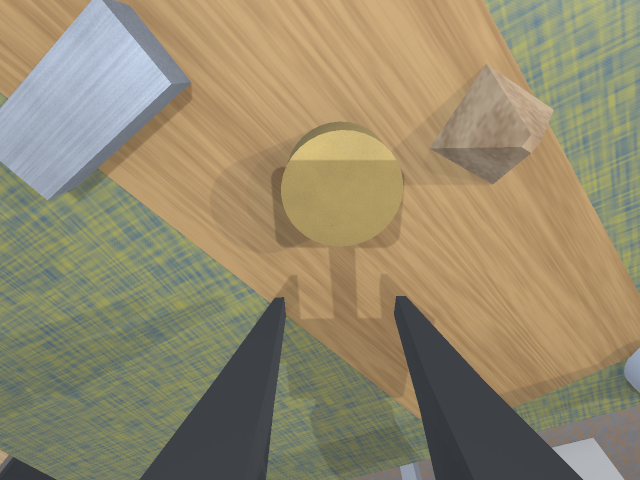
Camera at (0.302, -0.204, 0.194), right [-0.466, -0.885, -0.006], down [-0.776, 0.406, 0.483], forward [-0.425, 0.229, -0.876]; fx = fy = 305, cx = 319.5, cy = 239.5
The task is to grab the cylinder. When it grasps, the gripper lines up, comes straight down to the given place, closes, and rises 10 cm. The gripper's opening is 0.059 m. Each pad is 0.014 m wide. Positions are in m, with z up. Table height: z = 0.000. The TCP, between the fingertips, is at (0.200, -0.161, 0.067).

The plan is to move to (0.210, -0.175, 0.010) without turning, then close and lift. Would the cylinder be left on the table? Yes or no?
Yes

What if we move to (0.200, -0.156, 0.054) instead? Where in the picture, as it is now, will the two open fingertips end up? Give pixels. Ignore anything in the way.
(279, 293) and (380, 292)

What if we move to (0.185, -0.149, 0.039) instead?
(285, 299) and (376, 297)

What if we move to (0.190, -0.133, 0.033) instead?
(261, 296) and (349, 295)
